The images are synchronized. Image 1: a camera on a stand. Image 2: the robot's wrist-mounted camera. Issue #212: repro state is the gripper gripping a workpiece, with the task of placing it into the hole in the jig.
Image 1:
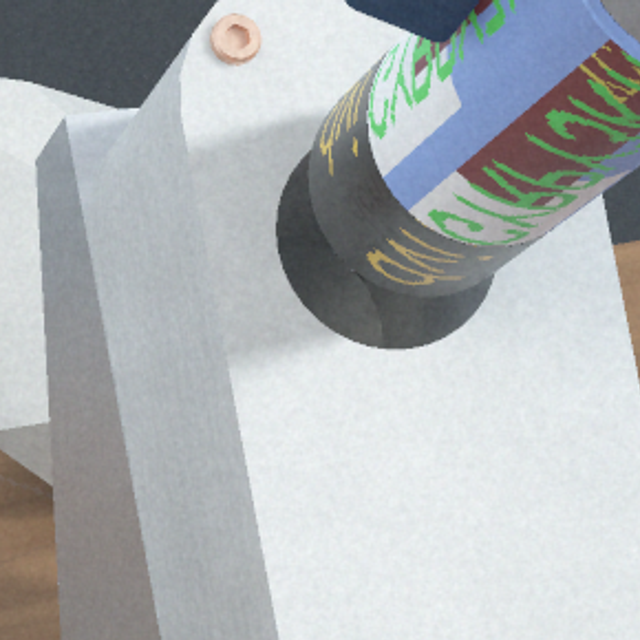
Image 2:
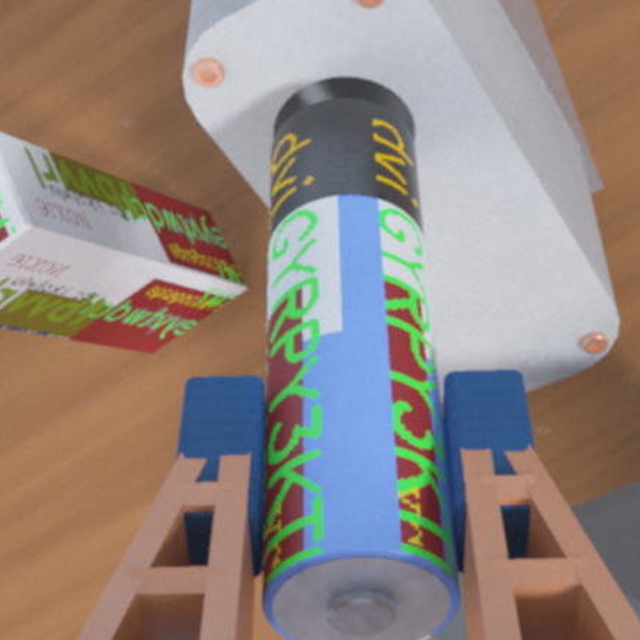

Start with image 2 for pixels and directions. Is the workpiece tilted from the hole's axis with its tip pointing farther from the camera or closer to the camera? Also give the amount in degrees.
Closer, 1 deg

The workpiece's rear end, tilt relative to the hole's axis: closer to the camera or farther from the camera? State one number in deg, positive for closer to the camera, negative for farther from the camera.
-1

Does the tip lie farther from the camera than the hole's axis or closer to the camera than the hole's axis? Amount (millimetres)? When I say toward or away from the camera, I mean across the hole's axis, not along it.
Closer, 2 mm

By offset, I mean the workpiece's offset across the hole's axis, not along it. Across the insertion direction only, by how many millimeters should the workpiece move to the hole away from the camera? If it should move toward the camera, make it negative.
+2 mm

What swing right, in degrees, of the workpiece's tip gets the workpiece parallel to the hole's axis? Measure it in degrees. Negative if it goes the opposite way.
+1

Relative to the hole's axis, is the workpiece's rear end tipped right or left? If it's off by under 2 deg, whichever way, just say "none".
none
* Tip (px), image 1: [418, 185]
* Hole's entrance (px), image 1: [388, 236]
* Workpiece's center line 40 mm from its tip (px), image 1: [577, 47]
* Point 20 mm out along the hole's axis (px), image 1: [457, 170]
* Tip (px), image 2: [343, 154]
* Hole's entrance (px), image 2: [344, 135]
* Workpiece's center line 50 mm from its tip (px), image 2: [356, 475]
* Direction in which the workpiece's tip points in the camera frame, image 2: [-0.03, -0.71, 0.71]
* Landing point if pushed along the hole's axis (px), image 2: [342, 120]
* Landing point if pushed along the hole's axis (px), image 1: [394, 208]

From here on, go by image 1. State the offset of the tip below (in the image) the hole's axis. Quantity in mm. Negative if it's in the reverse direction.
-2

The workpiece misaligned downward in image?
No
